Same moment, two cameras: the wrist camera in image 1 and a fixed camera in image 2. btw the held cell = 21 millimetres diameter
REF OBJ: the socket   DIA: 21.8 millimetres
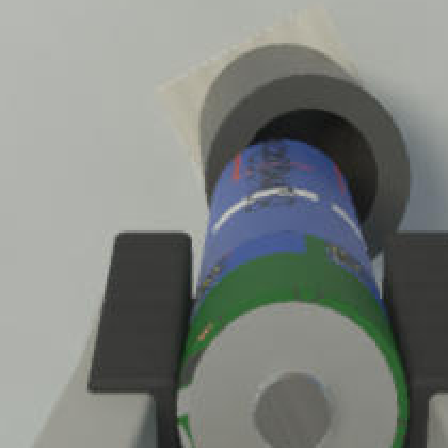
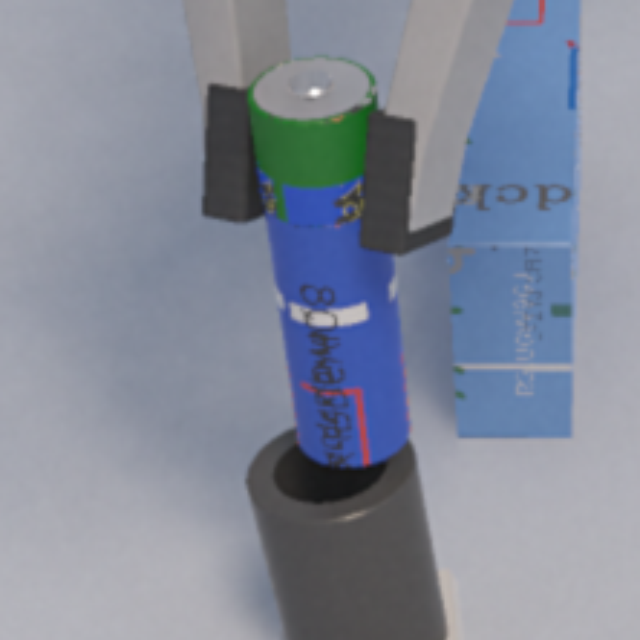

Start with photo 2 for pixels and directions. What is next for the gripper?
Swing the held cell's rear end 4° left and 2° to the far side, pivoting on its tip. Move the held cell 6 mm left. Then slide it straight in.
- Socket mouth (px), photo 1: (308, 179)
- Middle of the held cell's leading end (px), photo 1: (281, 210)
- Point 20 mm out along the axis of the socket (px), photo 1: (325, 212)
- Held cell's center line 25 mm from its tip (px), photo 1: (284, 260)
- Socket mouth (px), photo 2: (330, 467)
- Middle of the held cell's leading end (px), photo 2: (354, 432)
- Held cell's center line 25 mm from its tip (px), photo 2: (340, 319)
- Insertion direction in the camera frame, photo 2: [0.13, 0.70, 0.71]
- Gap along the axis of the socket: 7 mm
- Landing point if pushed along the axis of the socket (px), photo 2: (360, 461)
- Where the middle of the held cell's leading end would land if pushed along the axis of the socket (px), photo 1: (277, 199)

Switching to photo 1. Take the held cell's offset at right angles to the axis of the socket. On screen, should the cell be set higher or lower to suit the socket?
higher

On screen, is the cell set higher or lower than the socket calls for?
lower
